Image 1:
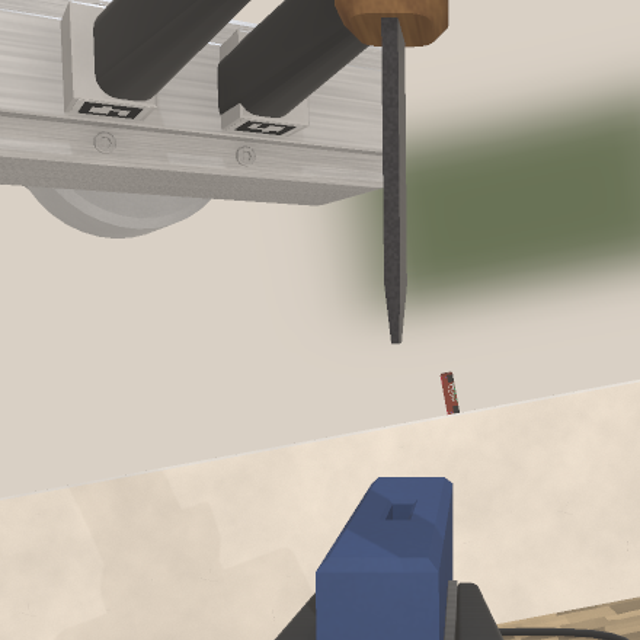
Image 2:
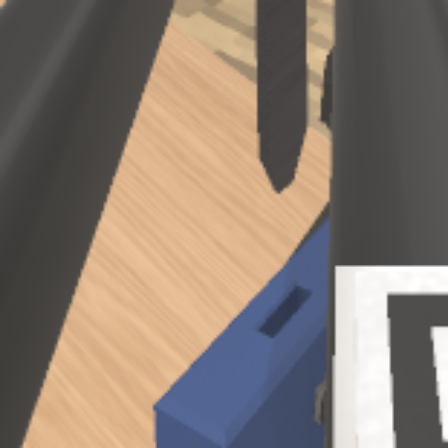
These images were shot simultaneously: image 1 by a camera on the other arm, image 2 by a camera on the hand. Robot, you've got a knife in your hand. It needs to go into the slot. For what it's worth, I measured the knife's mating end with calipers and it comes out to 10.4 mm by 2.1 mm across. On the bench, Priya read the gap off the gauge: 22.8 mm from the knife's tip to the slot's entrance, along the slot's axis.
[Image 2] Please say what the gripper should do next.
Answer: It's lined up and straight, so push it straight in.
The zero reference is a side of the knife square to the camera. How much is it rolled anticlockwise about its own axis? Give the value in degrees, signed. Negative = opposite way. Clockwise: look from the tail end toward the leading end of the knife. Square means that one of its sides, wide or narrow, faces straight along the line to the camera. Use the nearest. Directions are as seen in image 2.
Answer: -36
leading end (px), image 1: (396, 343)
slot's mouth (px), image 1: (399, 508)
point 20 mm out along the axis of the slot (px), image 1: (398, 364)
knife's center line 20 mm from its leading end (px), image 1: (395, 193)
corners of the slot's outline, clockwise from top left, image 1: (392, 500), (413, 500), (406, 518), (383, 518)
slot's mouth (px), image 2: (285, 308)
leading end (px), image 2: (284, 185)
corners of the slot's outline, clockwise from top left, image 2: (297, 282), (312, 289), (272, 335), (257, 327)
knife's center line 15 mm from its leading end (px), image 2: (283, 100)
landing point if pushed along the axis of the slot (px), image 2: (285, 309)
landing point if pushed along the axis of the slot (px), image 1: (398, 508)
